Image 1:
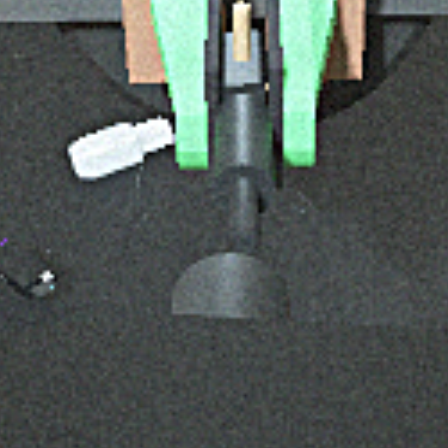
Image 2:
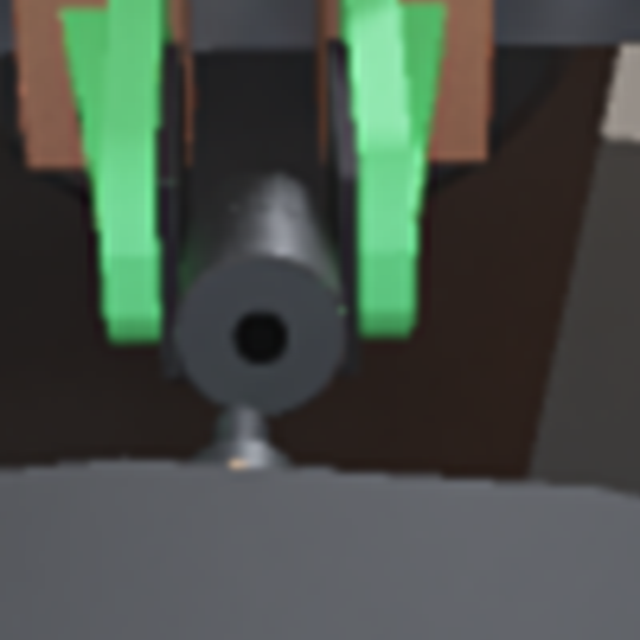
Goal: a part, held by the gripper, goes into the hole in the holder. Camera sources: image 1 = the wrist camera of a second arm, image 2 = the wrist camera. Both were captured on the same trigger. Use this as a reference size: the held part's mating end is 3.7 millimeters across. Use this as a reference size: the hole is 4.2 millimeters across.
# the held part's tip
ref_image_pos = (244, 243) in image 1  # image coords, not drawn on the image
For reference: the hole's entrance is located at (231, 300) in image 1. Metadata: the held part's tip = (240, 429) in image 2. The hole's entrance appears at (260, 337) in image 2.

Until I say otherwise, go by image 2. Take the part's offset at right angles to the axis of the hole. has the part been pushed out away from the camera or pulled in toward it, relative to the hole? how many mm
pushed out away from the camera, 2 mm
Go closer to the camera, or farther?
Closer.
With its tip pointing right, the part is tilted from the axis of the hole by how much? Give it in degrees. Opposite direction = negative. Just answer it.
0
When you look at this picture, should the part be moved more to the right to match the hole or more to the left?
right
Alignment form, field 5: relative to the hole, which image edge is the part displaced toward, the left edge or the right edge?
Left edge
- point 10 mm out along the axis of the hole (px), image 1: (231, 248)
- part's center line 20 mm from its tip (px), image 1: (243, 159)
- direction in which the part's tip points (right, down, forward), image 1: [0.01, 0.58, -0.81]
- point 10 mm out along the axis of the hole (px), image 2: (261, 385)
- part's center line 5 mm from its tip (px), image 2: (240, 457)
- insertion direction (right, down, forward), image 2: [-0.03, -0.35, 0.94]
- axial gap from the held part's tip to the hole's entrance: 0.014 m
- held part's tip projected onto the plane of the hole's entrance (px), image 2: (240, 360)
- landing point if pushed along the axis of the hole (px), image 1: (245, 313)
